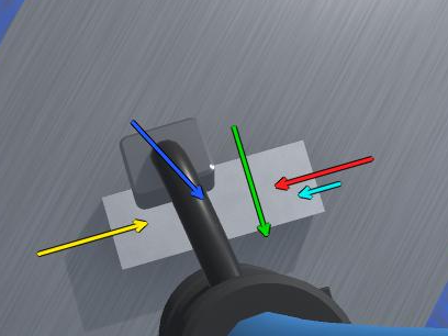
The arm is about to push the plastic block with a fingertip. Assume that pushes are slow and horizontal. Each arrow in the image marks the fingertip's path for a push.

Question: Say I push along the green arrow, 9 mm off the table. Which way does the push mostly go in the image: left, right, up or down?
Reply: down

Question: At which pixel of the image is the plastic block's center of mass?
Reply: [210, 205]

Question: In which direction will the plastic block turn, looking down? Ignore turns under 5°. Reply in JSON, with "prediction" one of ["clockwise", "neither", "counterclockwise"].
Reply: {"prediction": "clockwise"}
